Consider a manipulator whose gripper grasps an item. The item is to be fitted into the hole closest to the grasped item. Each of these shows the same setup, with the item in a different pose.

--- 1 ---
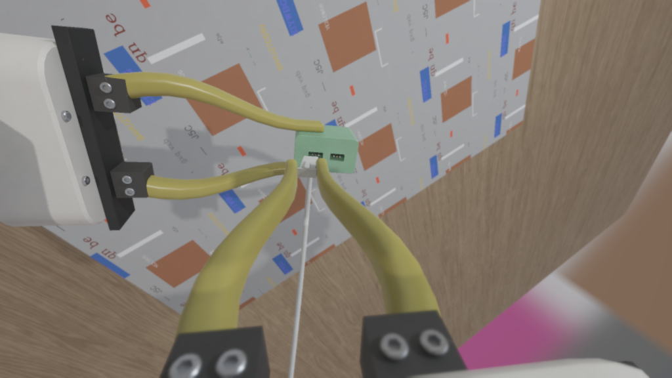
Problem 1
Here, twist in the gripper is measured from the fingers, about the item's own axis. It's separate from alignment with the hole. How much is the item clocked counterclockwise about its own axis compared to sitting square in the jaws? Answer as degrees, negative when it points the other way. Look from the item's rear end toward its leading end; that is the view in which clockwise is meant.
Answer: -3
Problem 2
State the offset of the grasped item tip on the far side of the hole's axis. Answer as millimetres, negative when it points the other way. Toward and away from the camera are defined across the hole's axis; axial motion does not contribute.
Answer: 0.6
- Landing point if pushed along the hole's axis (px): (310, 157)
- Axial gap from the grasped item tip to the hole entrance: 4.2 mm

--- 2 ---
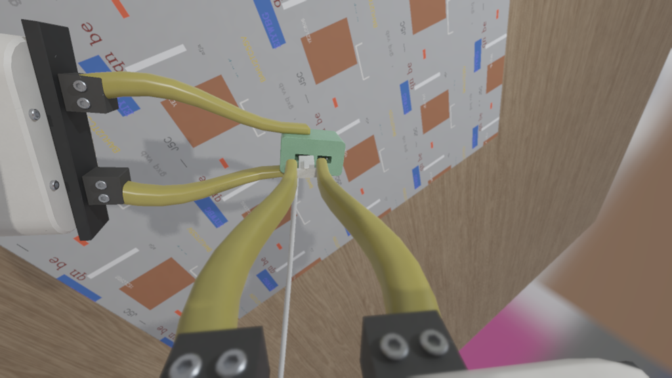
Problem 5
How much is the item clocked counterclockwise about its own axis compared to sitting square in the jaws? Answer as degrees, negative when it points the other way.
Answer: 0
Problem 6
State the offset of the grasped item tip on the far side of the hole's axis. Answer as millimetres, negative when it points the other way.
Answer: 0.6
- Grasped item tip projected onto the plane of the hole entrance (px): (306, 158)
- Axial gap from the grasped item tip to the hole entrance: 1.8 mm

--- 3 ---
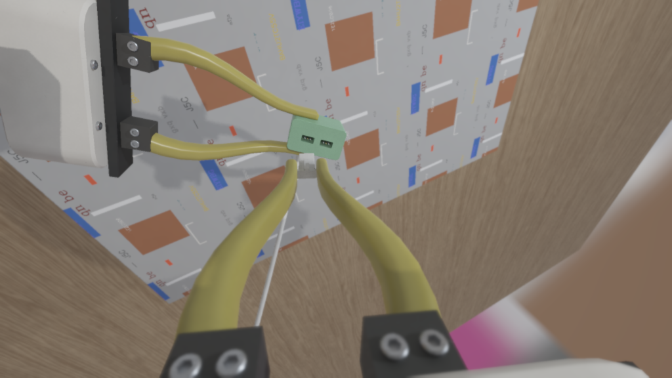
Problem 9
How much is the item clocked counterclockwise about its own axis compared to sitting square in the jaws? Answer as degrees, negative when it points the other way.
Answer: 0
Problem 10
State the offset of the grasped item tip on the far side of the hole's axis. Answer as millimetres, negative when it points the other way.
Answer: 0.4
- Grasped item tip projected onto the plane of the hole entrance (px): (306, 140)
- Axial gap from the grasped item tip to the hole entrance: 32.6 mm

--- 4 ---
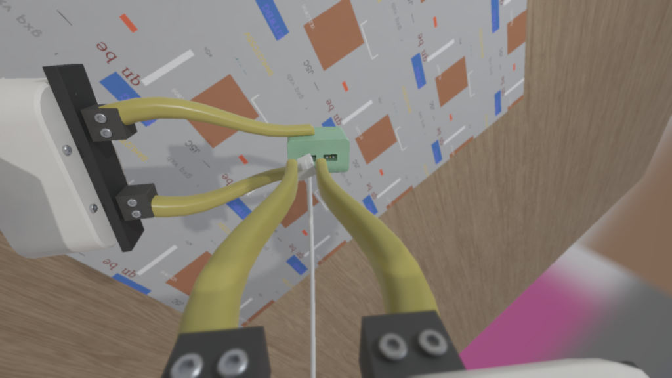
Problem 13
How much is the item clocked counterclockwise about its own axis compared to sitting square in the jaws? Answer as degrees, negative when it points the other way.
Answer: 23
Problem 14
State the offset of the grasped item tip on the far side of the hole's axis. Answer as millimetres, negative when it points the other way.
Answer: -2.8
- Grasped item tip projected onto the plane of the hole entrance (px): (304, 155)
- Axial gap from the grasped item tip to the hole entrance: 7.1 mm

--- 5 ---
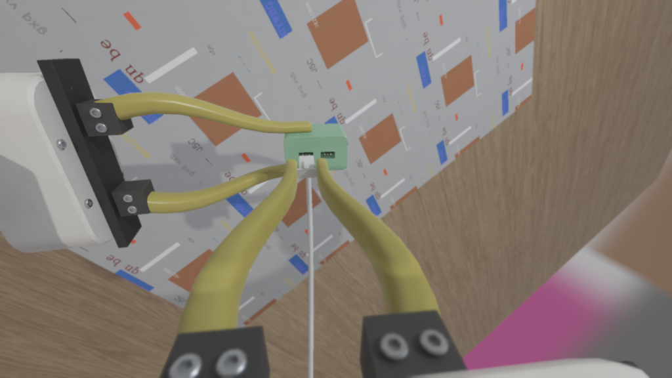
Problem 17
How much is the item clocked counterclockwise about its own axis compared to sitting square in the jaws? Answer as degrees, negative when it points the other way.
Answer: 0
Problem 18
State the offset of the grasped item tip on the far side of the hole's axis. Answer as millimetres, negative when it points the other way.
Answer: 0.0
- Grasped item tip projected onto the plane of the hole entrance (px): (306, 155)
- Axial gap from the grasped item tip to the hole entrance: 5.5 mm

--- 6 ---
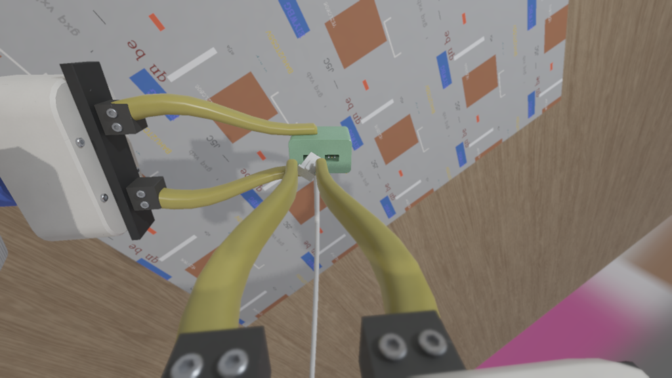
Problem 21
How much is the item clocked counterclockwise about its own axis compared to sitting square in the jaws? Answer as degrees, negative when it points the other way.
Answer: -29
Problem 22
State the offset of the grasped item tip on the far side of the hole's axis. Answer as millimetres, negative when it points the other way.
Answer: -3.1
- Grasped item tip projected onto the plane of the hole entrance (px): (316, 154)
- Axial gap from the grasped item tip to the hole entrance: 6.7 mm
